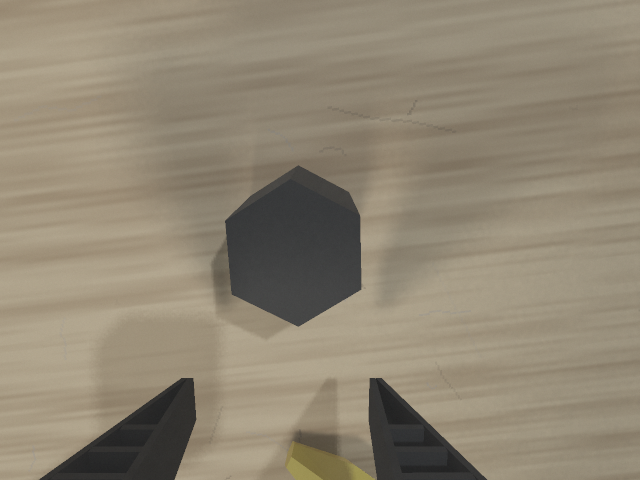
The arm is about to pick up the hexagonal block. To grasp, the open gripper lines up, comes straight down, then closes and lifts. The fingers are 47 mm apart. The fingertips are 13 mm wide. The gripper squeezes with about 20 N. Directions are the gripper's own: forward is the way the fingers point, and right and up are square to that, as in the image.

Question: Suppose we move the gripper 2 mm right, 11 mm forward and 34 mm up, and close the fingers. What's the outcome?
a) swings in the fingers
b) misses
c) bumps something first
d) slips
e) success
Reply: e

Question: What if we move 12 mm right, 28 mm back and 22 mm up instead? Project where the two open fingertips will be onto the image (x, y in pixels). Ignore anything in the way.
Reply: (210, 378) and (444, 377)

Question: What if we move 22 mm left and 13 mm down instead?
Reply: (118, 440) and (288, 440)

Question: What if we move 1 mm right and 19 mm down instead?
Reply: (203, 458) and (371, 458)

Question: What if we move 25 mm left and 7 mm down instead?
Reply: (104, 423) and (276, 423)

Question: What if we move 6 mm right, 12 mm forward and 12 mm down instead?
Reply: (228, 411) and (384, 411)
